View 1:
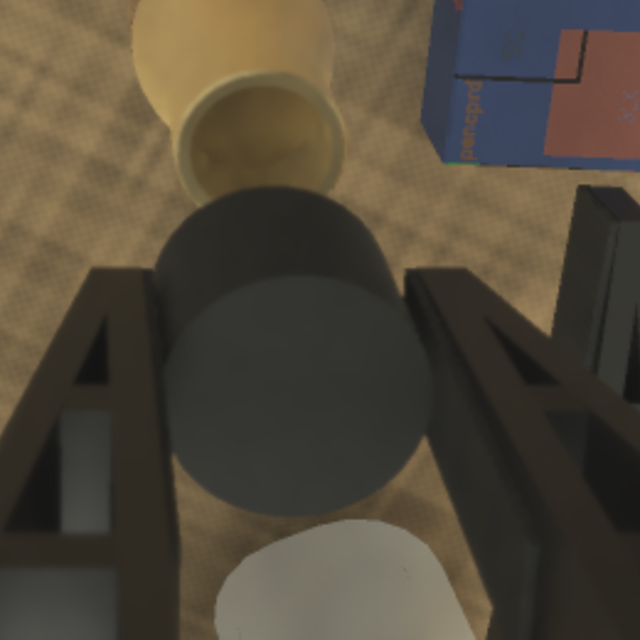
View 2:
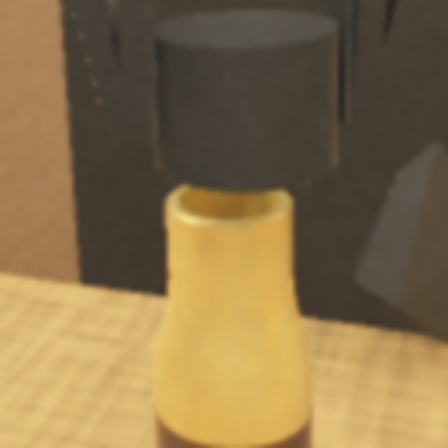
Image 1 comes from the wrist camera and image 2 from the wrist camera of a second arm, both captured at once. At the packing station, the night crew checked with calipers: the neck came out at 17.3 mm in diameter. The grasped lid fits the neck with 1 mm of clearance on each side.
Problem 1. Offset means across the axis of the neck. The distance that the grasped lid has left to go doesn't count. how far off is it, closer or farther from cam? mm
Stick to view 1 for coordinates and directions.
farther, 10.1 mm
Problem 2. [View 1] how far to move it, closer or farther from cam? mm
closer, 10.1 mm
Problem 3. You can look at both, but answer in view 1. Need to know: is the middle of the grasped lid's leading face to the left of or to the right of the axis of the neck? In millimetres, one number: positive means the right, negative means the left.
-2.6
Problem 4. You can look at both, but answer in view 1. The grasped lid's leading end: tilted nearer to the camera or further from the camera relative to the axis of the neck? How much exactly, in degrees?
2 degrees further
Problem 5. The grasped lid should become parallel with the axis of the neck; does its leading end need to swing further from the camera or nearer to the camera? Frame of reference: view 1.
nearer
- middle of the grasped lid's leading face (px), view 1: [269, 294]
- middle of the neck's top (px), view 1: [261, 151]
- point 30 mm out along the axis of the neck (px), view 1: [305, 315]
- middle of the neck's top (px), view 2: [228, 199]
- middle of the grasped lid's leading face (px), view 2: [245, 162]
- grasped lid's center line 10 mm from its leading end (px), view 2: [243, 86]
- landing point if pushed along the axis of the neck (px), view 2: [246, 230]
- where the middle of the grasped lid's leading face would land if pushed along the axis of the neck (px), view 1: [258, 245]
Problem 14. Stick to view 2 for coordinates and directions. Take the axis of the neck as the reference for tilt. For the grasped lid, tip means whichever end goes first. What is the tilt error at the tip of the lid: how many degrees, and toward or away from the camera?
2° toward the camera
